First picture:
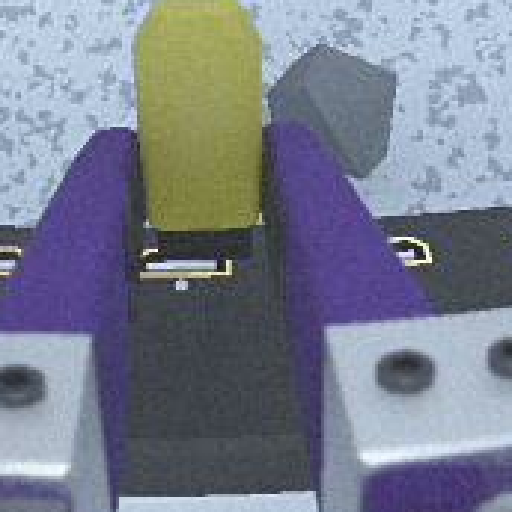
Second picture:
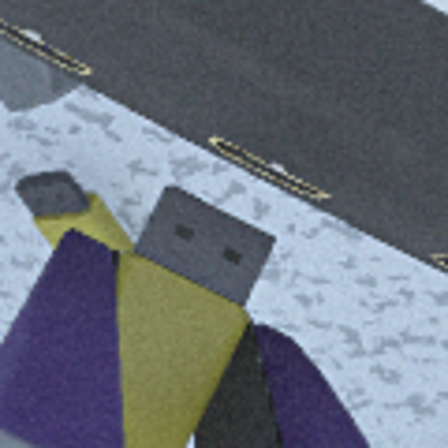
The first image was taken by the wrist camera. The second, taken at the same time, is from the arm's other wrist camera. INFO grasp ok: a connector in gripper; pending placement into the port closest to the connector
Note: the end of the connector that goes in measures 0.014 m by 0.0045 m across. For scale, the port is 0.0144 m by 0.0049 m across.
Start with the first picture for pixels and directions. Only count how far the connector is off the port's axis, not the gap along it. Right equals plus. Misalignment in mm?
3.8 mm

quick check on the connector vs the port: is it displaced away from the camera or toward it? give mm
toward the camera, 5.0 mm

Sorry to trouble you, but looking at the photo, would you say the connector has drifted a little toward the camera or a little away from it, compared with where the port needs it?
toward
